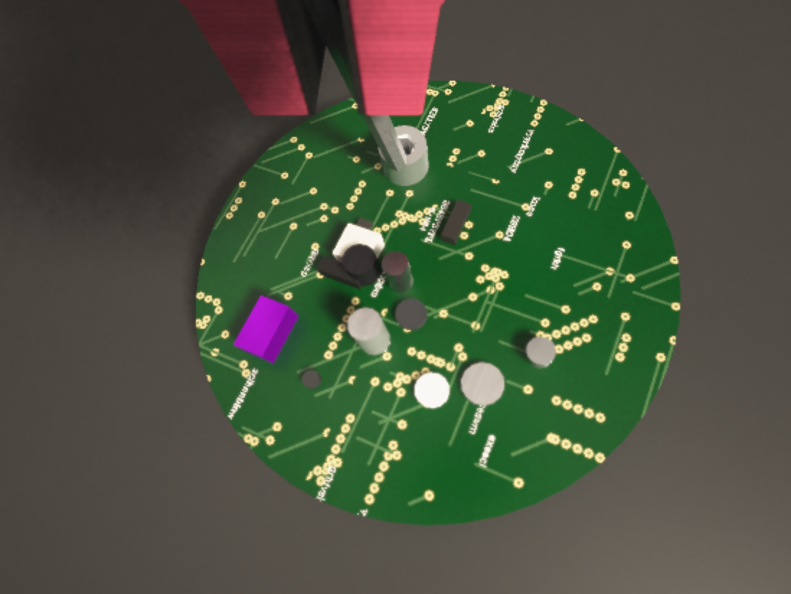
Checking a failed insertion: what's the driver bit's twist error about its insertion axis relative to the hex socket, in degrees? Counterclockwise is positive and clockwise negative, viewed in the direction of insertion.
21.7°

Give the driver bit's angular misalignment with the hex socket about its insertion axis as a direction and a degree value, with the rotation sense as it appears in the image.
anticlockwise 21.7 deg

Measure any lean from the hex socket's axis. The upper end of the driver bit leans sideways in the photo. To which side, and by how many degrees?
Left, 9.6°

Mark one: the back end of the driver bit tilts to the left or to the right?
left

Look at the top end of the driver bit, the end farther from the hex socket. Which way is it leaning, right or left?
Left

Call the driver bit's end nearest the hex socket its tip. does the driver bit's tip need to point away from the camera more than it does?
no

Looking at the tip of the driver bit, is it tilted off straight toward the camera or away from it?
Away

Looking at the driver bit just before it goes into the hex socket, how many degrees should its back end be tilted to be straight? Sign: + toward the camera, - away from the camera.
-5.8°

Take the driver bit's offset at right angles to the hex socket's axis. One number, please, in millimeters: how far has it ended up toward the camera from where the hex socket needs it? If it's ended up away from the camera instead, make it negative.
+4.2 mm

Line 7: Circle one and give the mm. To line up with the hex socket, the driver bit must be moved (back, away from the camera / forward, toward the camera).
Back, away from the camera, 4.2 mm

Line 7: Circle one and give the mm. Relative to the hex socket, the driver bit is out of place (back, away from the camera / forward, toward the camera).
Forward, toward the camera, 4.2 mm

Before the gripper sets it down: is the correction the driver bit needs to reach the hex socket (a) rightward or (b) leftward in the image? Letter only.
a
